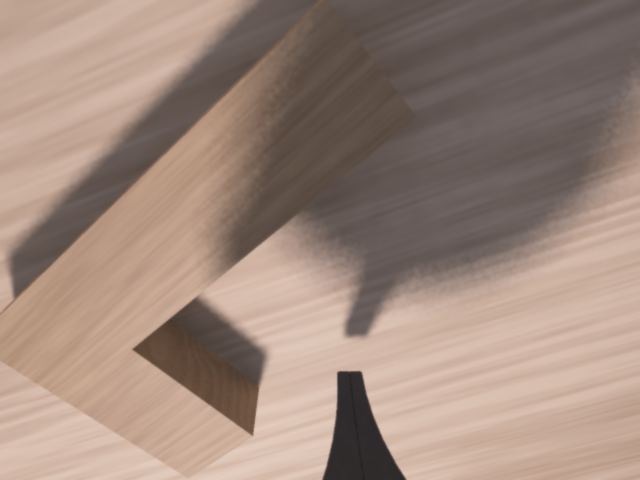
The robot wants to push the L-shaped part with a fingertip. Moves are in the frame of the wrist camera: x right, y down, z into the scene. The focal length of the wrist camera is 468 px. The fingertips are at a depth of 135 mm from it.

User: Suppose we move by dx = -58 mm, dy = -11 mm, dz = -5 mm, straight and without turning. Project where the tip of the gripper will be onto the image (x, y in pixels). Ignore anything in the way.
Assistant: (139, 340)

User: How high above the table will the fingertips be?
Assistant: 8 mm

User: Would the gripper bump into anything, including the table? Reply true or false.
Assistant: true

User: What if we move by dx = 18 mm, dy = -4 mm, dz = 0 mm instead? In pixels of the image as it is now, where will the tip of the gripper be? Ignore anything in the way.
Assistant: (413, 360)

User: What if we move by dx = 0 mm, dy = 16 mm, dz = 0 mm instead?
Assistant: (349, 432)
